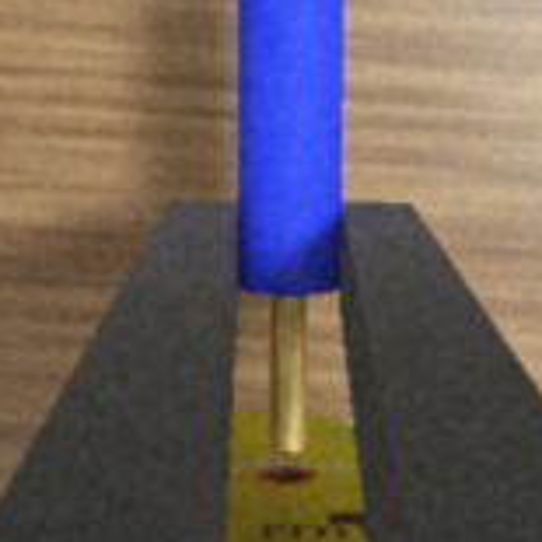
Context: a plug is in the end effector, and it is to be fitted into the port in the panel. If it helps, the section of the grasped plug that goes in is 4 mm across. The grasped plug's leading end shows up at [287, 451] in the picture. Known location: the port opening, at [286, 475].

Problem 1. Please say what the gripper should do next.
It's lined up and straight, so guide it straight in.

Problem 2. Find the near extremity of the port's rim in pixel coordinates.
[286, 482]

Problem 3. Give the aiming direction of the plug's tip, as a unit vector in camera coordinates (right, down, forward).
[0.00, 0.98, 0.20]

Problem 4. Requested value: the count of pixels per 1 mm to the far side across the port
3.0

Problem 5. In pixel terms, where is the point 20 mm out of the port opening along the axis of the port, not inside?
[287, 293]

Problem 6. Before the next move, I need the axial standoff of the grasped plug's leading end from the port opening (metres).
0.0027

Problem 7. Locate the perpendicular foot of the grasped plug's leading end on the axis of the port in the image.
[286, 451]

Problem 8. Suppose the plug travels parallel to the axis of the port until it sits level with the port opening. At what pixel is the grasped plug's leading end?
[287, 475]
